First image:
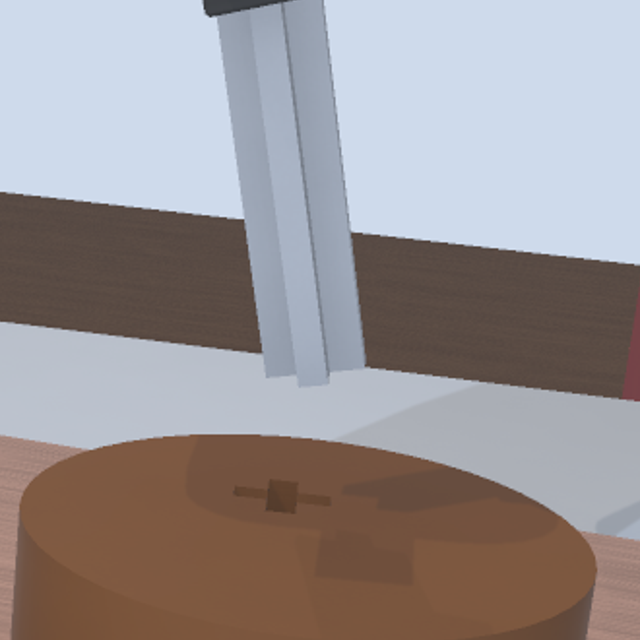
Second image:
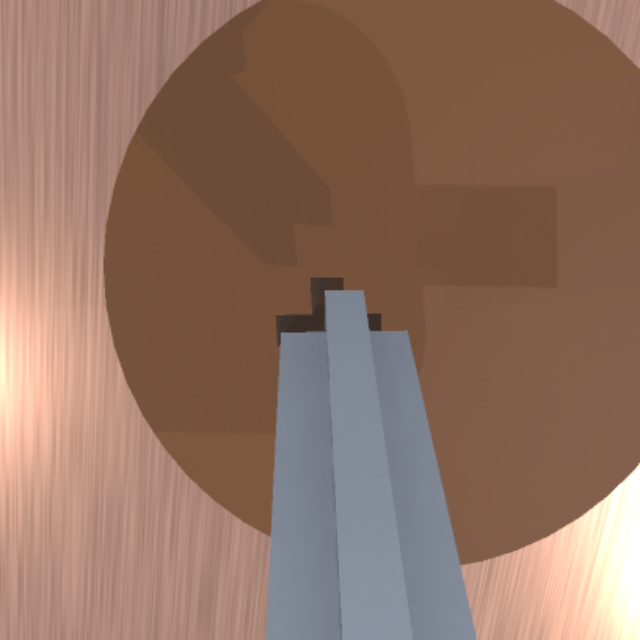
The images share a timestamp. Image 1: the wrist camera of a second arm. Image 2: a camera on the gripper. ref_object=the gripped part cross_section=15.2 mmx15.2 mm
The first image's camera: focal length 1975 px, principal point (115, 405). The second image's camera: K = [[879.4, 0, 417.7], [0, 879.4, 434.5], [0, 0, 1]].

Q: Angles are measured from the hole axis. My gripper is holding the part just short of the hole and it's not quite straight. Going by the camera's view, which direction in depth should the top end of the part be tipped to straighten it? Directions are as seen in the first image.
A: Away from the camera
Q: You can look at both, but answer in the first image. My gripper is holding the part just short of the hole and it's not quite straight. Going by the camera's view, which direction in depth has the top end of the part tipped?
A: Toward the camera
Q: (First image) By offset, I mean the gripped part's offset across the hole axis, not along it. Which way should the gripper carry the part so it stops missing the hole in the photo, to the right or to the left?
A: It should carry it to the left.
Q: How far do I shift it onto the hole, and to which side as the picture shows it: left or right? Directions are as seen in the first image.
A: 3.1 mm to the left
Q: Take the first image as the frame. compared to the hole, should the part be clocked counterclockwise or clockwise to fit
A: counterclockwise
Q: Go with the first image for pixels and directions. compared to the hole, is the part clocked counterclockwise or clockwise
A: clockwise
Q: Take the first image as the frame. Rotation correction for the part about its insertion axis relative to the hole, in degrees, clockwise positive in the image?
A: -2
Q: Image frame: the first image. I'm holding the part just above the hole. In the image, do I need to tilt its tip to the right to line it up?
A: No
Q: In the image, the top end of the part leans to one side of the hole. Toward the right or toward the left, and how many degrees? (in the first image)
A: Toward the left, 13°
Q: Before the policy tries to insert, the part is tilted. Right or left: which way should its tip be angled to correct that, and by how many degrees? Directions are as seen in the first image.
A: Left, 13 degrees
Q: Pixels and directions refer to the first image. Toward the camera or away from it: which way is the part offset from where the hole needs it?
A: Toward
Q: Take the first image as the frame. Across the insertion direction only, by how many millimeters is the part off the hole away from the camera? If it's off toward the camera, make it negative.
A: -3.9 mm
